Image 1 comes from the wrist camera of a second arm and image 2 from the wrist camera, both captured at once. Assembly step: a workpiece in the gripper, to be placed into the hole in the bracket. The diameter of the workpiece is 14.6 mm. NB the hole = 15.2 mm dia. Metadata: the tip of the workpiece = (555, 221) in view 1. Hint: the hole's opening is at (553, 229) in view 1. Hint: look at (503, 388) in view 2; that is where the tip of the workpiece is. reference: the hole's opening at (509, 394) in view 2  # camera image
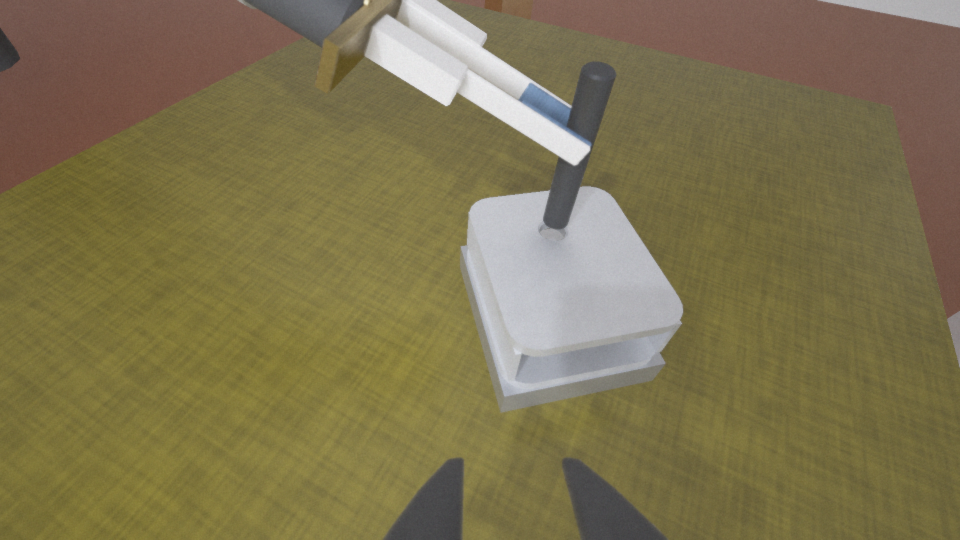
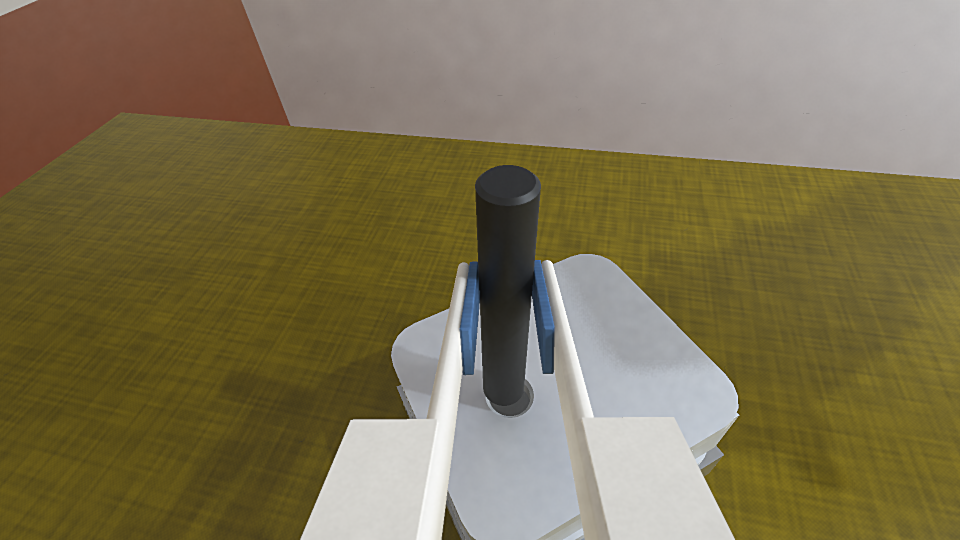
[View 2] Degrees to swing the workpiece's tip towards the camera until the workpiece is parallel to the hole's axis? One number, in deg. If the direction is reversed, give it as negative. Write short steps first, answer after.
If it were straight, the workpiece would be seen about 29° from end-on
It's seen about 30° from end-on
Its top leans 30 - 29 = 1° farther from the camera, so its tip points closer to the camera
=> -1
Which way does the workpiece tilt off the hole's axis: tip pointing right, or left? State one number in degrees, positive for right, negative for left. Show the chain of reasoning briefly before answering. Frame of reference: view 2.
Tip at (503, 388)
50 mm back along its center line: (505, 298)
If it were straight, that would be at (499, 300)
The difference has a component of 5.8 px right
At about 3.57 px/mm, that's 5.8 / 3.57 = 1.6 mm
Its top leans asin(1.6 / 50) = 2° that way, so its tip points left
=> -2
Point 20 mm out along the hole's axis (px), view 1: (559, 203)
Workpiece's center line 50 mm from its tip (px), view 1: (576, 149)
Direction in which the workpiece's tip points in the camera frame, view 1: [-0.06, 0.62, 0.78]
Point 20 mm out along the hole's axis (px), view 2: (508, 366)
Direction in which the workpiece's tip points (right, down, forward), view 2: [0.03, 0.69, 0.72]
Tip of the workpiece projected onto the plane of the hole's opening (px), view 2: (503, 394)
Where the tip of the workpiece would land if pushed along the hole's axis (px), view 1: (553, 227)
